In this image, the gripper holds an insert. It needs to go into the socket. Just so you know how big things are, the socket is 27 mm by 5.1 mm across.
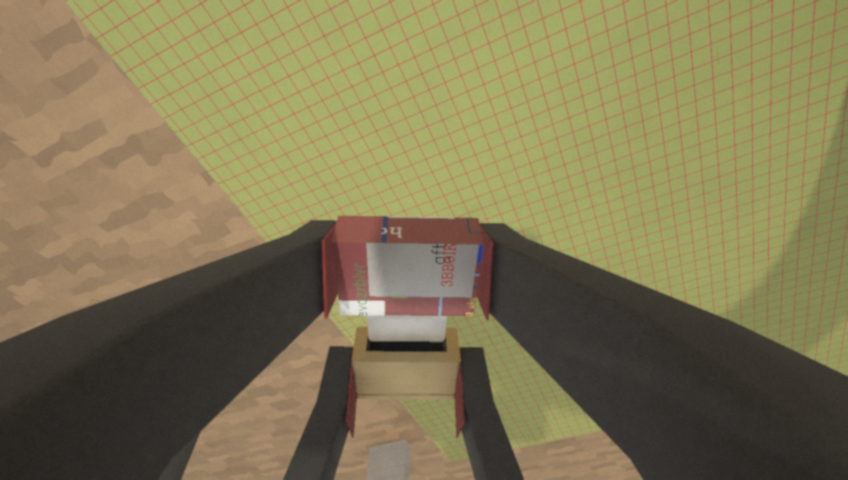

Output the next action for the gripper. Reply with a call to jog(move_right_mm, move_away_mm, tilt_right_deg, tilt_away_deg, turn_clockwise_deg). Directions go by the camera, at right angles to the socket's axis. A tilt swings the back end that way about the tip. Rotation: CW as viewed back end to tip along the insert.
jog(0.0, 0.0, 0, 0, 0)
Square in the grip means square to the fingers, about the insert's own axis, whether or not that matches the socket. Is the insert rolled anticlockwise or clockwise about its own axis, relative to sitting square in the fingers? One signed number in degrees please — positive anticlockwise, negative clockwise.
0
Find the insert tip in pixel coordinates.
(406, 336)
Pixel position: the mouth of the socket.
(406, 343)
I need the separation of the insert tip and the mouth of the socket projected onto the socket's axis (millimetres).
4.3 mm
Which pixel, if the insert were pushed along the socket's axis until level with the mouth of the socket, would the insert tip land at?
(406, 343)
